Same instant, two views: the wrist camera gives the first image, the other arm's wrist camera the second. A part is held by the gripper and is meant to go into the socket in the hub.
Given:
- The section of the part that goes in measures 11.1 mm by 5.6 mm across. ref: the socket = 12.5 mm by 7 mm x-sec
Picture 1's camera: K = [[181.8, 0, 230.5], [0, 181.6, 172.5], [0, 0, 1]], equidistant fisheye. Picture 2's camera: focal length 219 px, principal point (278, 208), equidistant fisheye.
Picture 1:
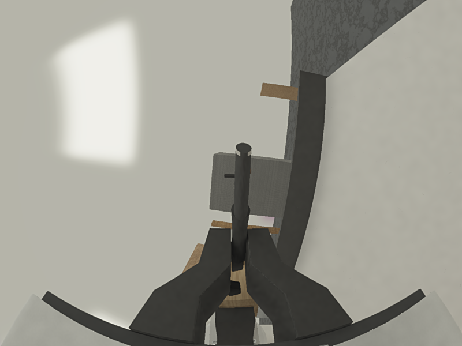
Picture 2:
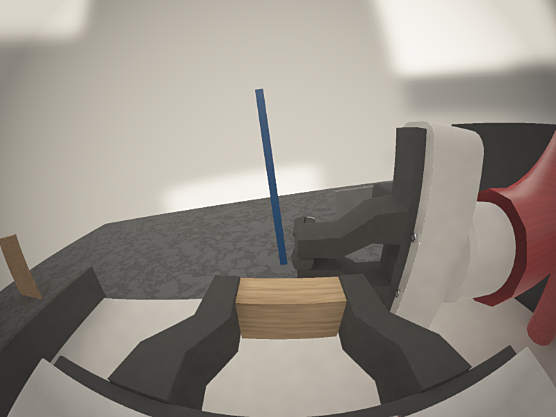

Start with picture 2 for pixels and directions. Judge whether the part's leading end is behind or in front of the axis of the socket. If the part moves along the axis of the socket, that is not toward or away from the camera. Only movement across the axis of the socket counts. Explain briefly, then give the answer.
Picture 2: tip at (302, 265), socket at (306, 289)
Picture 1: tip at (237, 263), socket at (234, 287)
Let g be the gap along the axis, d the offset away from picture 2's camera, and s the offset to the right in picture 2
s ≈ 0.0 mm
In picture 2 it looks 12.2 mm out along the axis: 0.68 g - 0.73 d = 12.2
In picture 1 it looks 1.5 mm across the axis (right is positive): 0.99 d - 0.15 s = 1.5
Solving: g = 19.6 mm, d = 1.5 mm
=> behind
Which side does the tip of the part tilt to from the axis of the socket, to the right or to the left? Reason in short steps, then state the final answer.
Tip at (302, 265)
50 mm back along its center line: (304, 224)
If it were straight, that would be at (295, 222)
The difference has a component of 9.0 px to the right
At about 1.45 px/mm, that's 9.0 / 1.45 = 6.2 mm
Its back end leans asin(6.2 / 50) = 7° that way, so its tip points to the left
=> left
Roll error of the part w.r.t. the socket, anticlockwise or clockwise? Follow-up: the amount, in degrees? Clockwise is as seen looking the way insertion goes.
clockwise, 4°
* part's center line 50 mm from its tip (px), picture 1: (242, 168)
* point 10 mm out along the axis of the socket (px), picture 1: (234, 276)
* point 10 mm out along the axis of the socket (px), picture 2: (304, 274)
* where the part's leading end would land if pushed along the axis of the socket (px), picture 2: (307, 292)
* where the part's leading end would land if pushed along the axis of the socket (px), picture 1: (237, 288)
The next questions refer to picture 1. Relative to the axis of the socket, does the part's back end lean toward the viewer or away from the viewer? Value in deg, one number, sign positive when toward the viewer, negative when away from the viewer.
8
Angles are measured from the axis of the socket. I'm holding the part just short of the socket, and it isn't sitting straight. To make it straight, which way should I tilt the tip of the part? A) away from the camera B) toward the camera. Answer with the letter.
B
